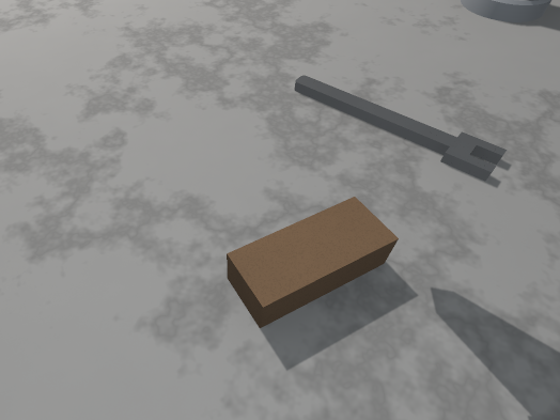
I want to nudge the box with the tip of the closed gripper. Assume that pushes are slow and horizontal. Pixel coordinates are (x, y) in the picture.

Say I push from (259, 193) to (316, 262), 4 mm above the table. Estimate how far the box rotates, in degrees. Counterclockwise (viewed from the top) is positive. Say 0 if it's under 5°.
-30
